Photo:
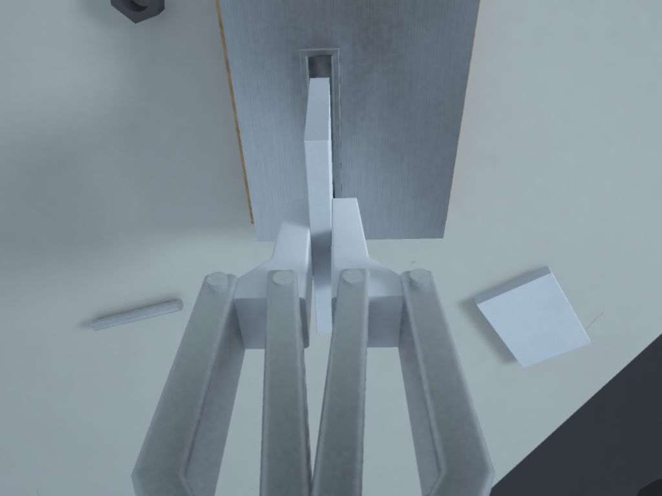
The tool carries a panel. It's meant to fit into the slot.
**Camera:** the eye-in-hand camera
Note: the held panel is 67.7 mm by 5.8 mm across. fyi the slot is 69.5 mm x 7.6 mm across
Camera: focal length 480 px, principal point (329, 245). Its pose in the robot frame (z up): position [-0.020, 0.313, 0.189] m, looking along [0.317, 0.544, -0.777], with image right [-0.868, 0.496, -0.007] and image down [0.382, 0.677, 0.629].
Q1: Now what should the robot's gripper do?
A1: It's lined up and straight, so slide it straight in.
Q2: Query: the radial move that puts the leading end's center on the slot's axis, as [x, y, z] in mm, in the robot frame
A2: [0.3, -0.3, 0.0]
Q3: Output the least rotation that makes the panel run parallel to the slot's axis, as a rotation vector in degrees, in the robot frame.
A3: [0, 0, 0]
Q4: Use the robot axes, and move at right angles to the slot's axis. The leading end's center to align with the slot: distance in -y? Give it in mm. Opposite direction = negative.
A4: 0
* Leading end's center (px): (323, 175)
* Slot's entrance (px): (323, 153)
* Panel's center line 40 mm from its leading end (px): (321, 248)
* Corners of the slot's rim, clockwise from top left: (307, 57), (331, 57), (335, 228), (317, 228)
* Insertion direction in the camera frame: [0.01, -0.63, 0.78]
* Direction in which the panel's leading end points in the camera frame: [0.00, -0.63, 0.78]
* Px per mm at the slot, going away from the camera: 2.4
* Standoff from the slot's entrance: 16 mm
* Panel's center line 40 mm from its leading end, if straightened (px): (321, 249)
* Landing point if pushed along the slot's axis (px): (324, 153)
